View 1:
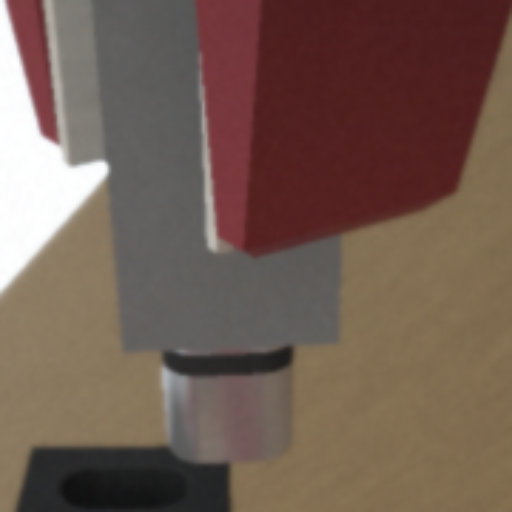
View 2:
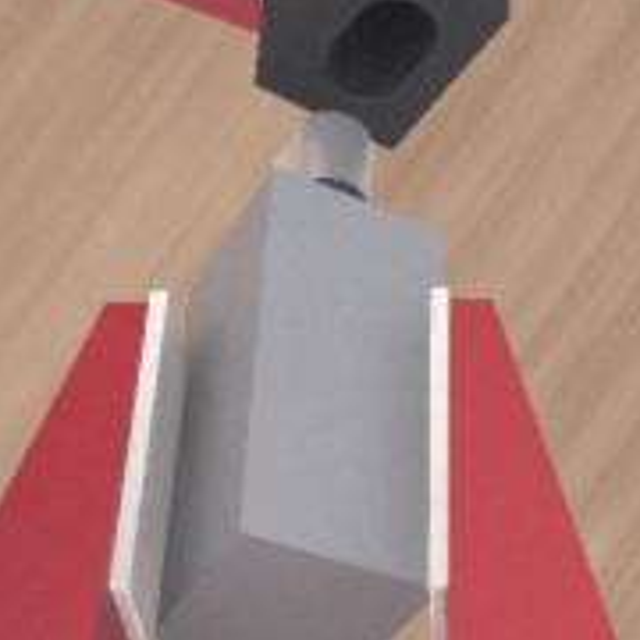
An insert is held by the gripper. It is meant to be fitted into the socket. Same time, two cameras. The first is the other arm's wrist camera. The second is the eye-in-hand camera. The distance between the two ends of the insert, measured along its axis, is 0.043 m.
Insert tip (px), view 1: [231, 444]
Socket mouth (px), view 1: [124, 485]
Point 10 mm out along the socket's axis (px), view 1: [114, 375]
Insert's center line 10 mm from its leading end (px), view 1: [227, 329]
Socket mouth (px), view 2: [379, 52]
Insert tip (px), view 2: [321, 154]
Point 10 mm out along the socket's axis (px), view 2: [376, 139]
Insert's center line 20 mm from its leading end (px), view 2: [308, 343]
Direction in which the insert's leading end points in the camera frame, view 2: [-0.02, -0.80, 0.60]
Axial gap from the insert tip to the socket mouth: 3.8 mm
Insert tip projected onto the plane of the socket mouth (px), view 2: [323, 122]
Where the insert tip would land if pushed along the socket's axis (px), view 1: [232, 484]
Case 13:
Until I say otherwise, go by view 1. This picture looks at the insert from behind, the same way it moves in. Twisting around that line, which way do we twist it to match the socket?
Clockwise.
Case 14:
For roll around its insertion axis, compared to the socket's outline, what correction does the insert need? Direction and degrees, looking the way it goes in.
Clockwise 4.1°
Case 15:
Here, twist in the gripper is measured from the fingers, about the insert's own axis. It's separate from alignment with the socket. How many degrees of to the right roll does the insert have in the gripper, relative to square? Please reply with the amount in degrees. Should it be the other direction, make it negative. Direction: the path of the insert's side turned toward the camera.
-30.8
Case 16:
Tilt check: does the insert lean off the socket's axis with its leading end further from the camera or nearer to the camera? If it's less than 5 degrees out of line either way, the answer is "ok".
ok
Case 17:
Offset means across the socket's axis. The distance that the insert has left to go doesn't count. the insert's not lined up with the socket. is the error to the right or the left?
to the right
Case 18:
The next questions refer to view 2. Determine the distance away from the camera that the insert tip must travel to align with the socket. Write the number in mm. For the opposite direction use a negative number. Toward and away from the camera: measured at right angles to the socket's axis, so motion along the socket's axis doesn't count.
-8.0
